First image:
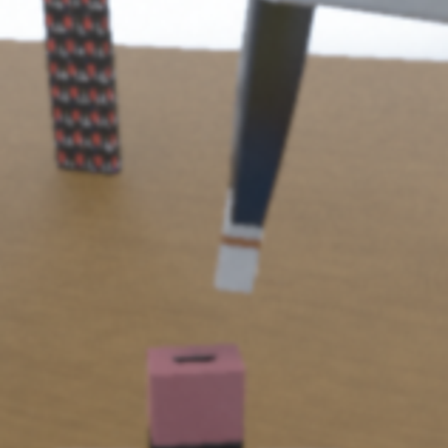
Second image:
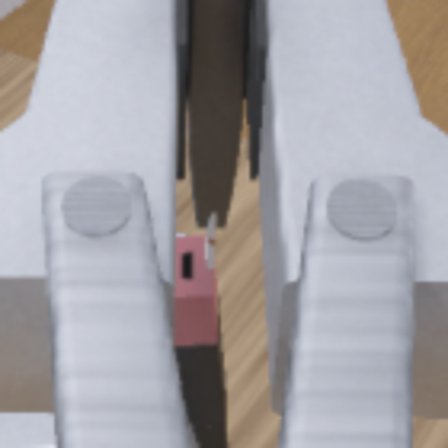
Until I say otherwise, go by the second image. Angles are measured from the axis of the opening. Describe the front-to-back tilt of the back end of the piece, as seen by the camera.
Leaning toward the camera
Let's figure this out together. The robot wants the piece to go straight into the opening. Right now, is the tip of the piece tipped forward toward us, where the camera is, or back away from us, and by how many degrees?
Back away from us, 9 degrees.
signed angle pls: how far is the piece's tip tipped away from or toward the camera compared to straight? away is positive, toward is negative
+9°
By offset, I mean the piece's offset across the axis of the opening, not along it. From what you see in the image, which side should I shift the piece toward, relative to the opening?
The left
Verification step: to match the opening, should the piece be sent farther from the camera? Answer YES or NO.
YES
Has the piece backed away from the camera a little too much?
No
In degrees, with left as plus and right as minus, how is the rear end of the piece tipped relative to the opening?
-4°
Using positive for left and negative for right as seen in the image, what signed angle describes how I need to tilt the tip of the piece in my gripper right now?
-4°
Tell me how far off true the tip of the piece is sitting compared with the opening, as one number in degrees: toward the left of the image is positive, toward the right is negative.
4°
